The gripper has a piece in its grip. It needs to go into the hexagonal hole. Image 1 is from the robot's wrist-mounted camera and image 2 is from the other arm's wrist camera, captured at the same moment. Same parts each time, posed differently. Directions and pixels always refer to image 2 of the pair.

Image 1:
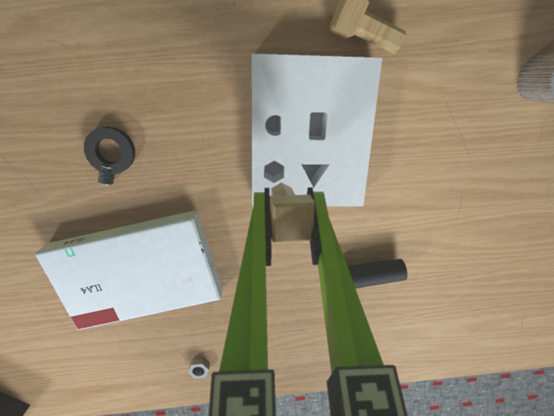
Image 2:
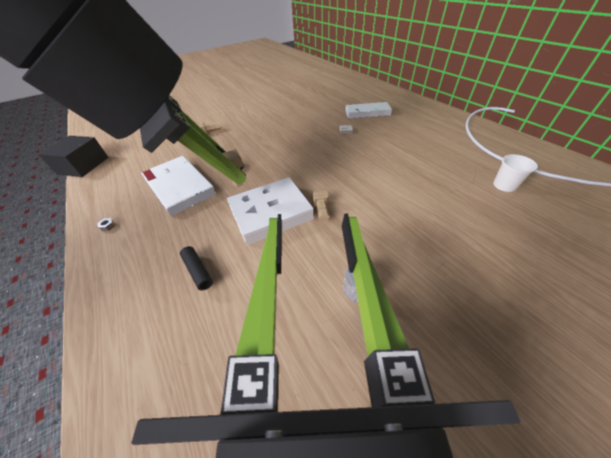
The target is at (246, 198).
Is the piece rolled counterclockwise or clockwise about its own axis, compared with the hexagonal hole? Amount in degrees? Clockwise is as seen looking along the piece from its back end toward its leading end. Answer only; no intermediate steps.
1.2 degrees counterclockwise
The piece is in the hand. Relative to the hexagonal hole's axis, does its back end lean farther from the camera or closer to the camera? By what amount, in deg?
4.3 degrees closer

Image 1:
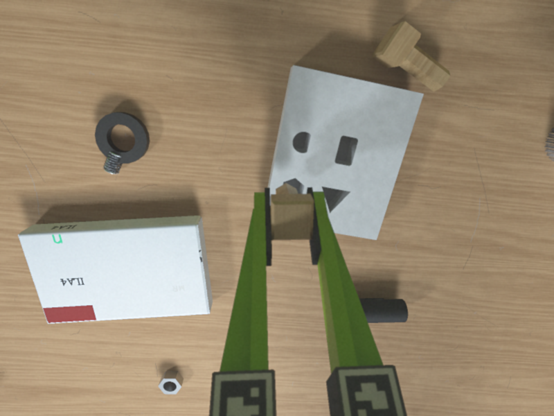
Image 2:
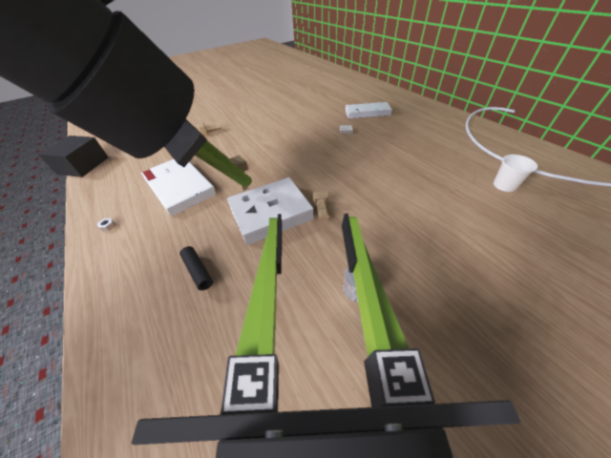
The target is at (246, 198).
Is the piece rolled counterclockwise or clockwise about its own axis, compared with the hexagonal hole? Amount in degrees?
11.0 degrees counterclockwise
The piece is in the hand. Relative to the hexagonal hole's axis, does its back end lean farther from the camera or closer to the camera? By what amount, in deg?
0.8 degrees closer

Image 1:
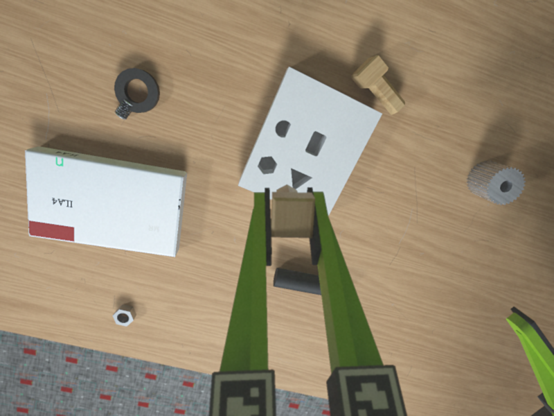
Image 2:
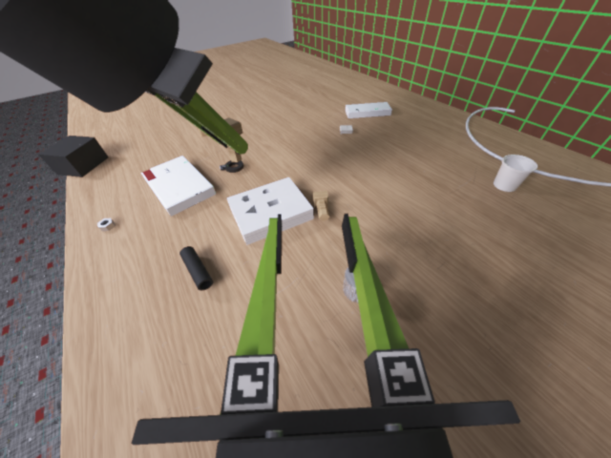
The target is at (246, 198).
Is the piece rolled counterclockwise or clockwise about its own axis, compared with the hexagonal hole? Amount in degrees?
22.1 degrees counterclockwise
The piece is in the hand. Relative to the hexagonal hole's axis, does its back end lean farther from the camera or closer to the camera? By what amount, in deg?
1.2 degrees farther

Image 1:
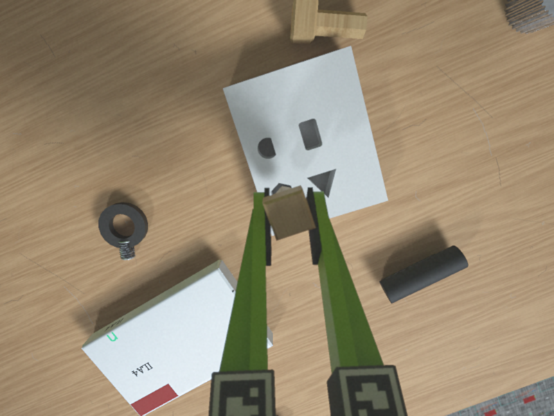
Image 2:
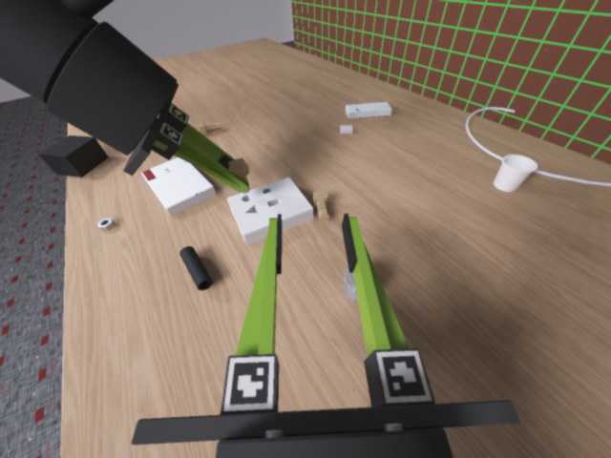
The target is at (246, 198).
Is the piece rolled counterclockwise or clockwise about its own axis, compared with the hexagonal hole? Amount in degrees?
1.6 degrees counterclockwise
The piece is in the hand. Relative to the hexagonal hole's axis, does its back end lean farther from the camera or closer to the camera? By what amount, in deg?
0.0 degrees
